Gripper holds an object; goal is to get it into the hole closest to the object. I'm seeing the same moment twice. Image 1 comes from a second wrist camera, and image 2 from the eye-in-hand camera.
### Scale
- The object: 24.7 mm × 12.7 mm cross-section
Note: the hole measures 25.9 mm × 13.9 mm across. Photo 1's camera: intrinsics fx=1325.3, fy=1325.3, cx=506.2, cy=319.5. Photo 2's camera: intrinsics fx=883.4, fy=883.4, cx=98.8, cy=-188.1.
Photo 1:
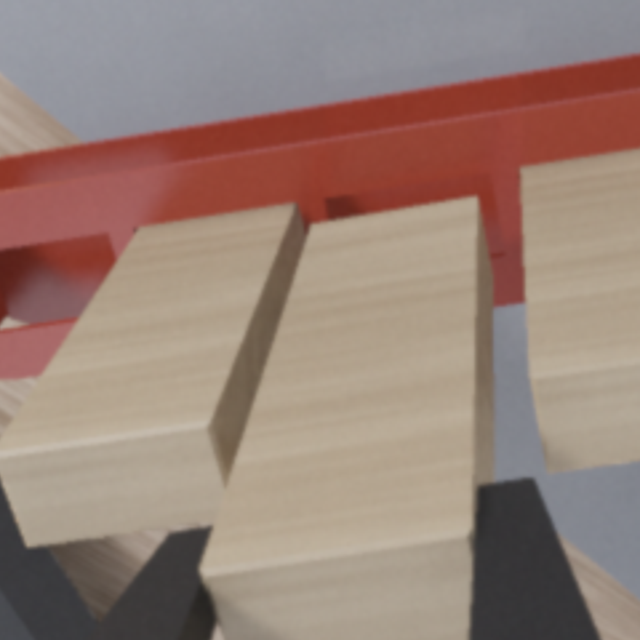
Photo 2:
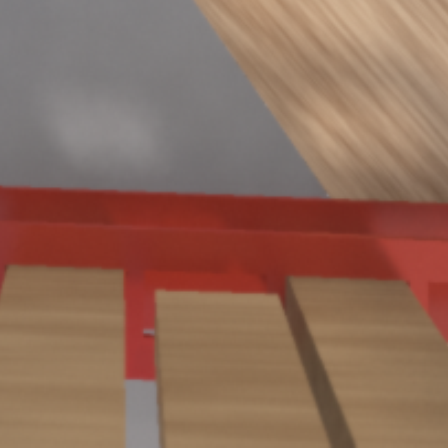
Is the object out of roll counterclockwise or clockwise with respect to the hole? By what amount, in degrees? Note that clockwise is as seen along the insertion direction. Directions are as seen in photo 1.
1° counterclockwise
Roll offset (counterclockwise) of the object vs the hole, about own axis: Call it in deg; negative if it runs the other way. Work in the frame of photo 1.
1
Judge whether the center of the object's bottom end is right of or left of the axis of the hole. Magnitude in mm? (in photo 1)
1.2 mm left
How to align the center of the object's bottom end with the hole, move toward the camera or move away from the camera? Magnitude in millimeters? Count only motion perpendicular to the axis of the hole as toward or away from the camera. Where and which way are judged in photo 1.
0.8 mm toward
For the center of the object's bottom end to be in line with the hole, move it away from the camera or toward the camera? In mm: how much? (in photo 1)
0.8 mm toward
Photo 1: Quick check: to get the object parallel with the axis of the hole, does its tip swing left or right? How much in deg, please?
1° right
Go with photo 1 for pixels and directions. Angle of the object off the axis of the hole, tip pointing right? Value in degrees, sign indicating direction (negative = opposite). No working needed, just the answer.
-1
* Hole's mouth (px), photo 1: (415, 227)
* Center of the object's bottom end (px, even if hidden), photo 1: (403, 248)
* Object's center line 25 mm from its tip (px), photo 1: (392, 321)
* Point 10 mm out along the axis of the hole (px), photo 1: (411, 252)
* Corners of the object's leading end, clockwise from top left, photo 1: (316, 226), (474, 199), (488, 271), (334, 296)
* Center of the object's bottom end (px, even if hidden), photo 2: (215, 323)
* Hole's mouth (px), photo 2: (205, 306)
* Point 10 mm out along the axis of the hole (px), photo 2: (210, 331)
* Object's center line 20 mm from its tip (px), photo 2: (227, 381)
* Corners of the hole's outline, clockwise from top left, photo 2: (144, 270), (267, 275), (266, 342), (143, 337)
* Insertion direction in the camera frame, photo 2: [0.02, 0.05, 1.00]
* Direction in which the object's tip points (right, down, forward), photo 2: [0.03, 0.05, 1.00]
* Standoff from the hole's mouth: 7.2 mm
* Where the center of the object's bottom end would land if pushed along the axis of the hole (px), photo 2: (212, 305)
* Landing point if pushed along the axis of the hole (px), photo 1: (406, 230)
